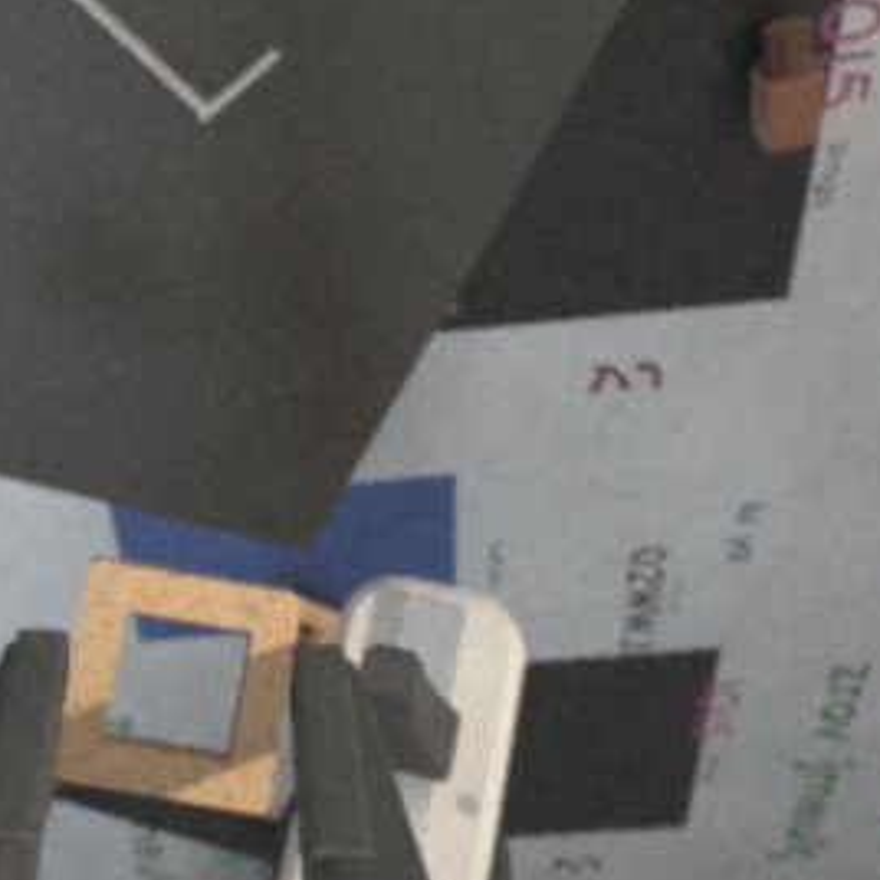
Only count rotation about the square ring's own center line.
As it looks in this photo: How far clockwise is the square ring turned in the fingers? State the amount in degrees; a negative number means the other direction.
7
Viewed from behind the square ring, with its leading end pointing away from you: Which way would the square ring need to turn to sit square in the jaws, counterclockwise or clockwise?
counterclockwise
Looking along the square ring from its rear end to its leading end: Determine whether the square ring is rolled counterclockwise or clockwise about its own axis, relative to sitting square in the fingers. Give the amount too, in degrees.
7 degrees clockwise
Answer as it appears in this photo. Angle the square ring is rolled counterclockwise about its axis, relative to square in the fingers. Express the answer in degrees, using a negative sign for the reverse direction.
-7
